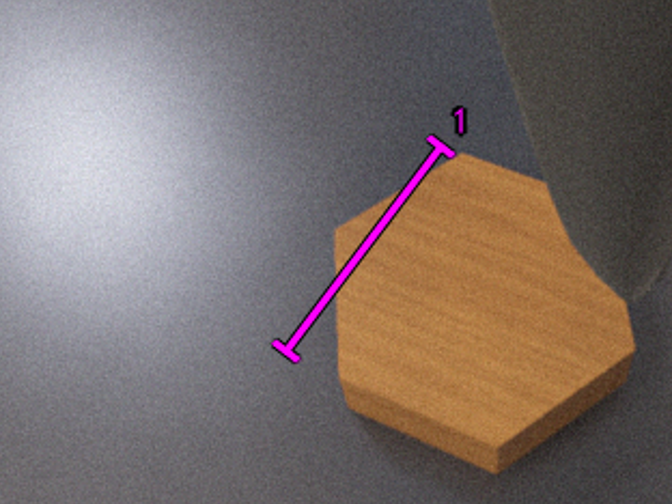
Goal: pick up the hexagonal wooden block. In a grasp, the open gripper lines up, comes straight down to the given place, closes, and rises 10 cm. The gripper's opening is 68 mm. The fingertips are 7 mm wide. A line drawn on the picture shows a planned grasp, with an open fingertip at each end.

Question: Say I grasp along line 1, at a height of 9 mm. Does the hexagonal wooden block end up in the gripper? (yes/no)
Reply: no
